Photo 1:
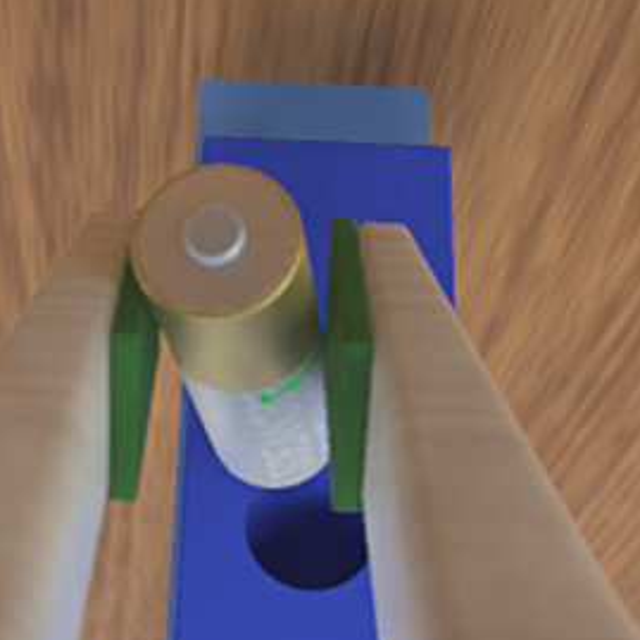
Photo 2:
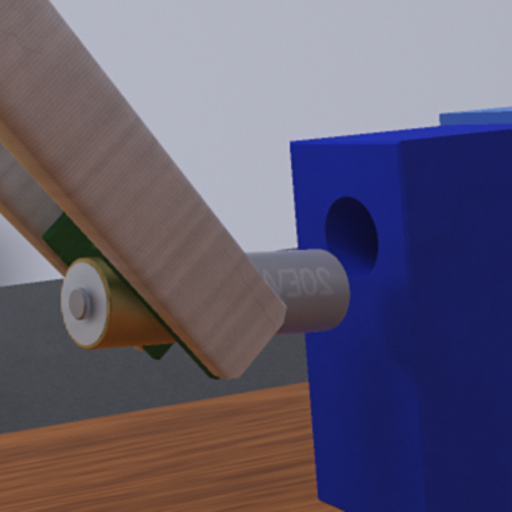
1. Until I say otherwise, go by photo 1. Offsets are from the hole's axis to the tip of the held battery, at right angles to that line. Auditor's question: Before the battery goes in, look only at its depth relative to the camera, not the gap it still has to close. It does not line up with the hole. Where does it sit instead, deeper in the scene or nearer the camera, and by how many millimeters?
Deeper in the scene, 7.2 mm
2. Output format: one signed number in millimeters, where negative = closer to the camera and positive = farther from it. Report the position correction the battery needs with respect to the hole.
-7.2
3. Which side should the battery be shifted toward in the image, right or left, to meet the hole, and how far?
Right, 5.4 mm
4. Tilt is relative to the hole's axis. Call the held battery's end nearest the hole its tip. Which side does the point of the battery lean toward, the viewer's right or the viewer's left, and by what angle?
The viewer's right, 7°
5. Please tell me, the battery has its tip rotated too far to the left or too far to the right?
Too far to the right.
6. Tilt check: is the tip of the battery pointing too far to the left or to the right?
right
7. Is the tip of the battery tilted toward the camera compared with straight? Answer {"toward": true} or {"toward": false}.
{"toward": false}
